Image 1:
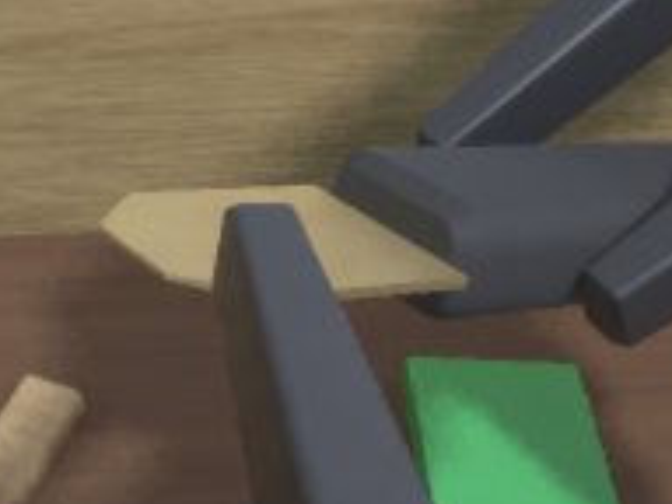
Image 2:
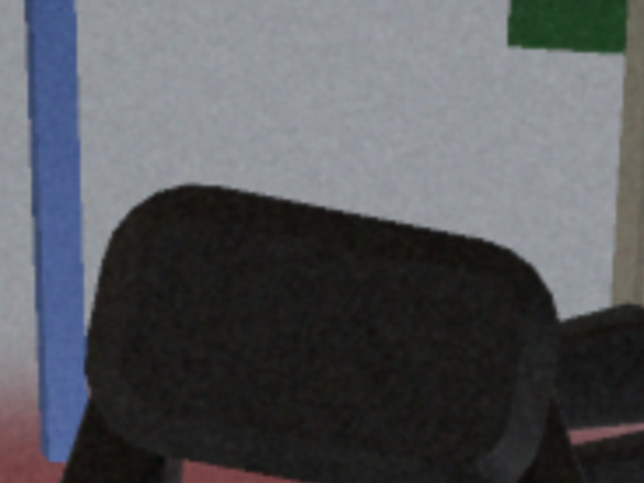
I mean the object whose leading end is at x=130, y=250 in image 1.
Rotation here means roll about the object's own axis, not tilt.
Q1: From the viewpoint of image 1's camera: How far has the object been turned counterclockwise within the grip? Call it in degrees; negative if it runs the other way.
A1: 11
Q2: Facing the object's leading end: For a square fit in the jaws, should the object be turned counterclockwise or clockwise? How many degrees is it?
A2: 11° clockwise
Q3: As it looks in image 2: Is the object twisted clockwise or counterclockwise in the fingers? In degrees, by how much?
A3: 11° clockwise
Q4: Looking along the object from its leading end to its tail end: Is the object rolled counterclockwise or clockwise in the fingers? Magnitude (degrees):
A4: 11° counterclockwise
